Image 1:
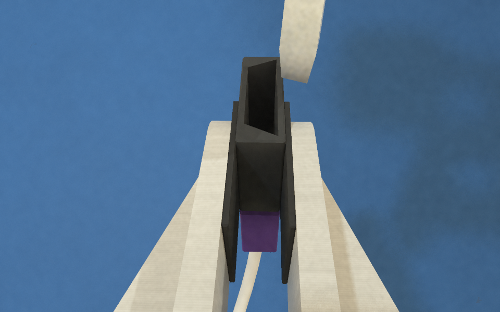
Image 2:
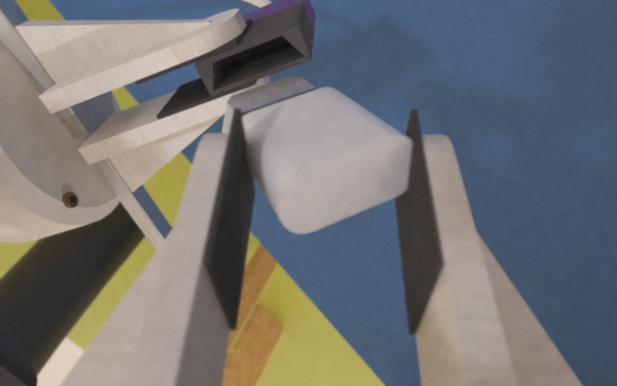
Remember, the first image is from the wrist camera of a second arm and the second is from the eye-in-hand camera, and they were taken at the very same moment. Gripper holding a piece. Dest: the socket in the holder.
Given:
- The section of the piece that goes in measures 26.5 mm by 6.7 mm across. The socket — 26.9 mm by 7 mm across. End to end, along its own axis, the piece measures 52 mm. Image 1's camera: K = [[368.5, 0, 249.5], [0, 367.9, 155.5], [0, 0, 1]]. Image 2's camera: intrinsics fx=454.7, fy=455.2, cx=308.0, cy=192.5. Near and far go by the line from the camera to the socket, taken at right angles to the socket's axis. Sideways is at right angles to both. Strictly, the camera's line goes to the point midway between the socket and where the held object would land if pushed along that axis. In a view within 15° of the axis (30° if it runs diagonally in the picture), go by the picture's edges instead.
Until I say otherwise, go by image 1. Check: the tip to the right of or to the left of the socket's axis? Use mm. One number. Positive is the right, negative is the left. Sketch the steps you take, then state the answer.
Tip at (297,72), socket at (261,93)
Gap along the axis ≈ 5.5 mm
Pushed straight in, it lands at (295,93)
Its miss has a component of 33.8 px to the right
Scale that way ≈ 4.54 px/mm
Offset = 33.8 / 4.54 = 7.4 mm
=> 7.4

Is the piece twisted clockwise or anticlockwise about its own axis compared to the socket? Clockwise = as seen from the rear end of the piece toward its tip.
clockwise

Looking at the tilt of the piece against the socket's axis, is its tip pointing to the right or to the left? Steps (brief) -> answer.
Tip at (297,72)
10 mm back along its center line: (304,21)
If it were straight, that would be at (301,27)
The difference has a component of 3.3 px to the right
At about 5.19 px/mm, that's 3.3 / 5.19 = 0.6 mm
Its rear end leans asin(0.6 / 10) = 3° that way, so its tip points to the left
=> left

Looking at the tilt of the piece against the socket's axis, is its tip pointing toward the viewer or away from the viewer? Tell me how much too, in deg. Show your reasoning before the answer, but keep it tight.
If it were straight, the piece would be seen about 56° from end-on
It's seen about 80° from end-on
Its rear end leans 80 - 56 = 24° away from the viewer, so its tip points toward the viewer
=> 24 degrees toward
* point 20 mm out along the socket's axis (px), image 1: (262,4)
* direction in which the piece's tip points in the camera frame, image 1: [-0.09, 0.91, 0.40]
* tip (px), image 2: (261,95)
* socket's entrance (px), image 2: (252,62)
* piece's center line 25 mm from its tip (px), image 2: (295,129)
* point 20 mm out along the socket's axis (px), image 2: (239,90)
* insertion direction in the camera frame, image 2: [0.04, -0.56, 0.83]
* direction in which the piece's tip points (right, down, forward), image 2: [-0.37, -0.46, 0.80]
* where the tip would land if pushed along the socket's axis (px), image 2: (264,87)

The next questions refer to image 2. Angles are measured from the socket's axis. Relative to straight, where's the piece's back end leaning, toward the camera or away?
It's leaning toward the camera.
